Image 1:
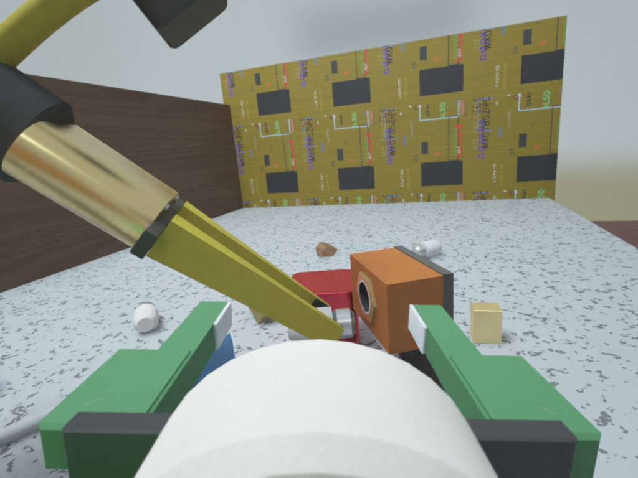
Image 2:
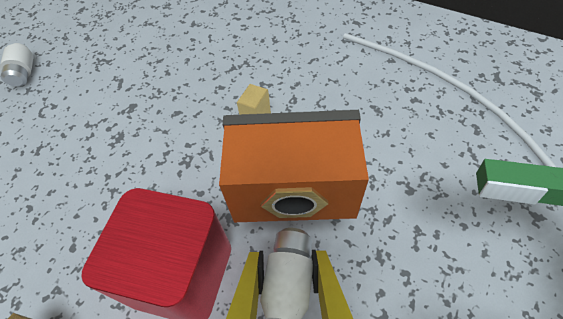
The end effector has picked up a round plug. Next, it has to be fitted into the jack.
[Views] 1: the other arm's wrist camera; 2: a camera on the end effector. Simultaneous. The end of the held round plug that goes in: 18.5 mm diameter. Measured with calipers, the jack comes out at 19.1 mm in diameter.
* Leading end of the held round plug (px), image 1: (354, 322)
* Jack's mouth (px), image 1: (364, 297)
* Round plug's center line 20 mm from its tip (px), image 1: (323, 325)
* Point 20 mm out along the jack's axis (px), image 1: (333, 302)
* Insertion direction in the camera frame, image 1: [0.97, -0.13, 0.19]
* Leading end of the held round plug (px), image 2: (294, 232)
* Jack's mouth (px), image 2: (294, 205)
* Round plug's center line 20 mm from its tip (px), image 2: (288, 272)
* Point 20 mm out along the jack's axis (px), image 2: (295, 246)
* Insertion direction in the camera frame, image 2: [-0.01, -0.84, 0.54]
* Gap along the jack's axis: 7 mm
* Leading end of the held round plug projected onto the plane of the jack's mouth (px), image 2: (294, 219)
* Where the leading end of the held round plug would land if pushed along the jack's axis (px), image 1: (365, 320)

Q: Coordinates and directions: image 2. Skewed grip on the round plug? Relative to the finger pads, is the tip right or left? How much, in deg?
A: 10 deg right

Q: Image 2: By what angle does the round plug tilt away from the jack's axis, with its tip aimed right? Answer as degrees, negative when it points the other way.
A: 10

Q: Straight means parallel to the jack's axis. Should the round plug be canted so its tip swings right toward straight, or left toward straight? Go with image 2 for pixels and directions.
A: Left

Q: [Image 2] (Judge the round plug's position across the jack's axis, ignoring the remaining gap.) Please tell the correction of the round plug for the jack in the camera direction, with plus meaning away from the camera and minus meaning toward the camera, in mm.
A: -16 mm

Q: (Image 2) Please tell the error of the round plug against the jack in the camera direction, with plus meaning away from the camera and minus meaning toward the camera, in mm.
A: +16 mm

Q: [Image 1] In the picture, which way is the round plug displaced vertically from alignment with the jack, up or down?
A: Down
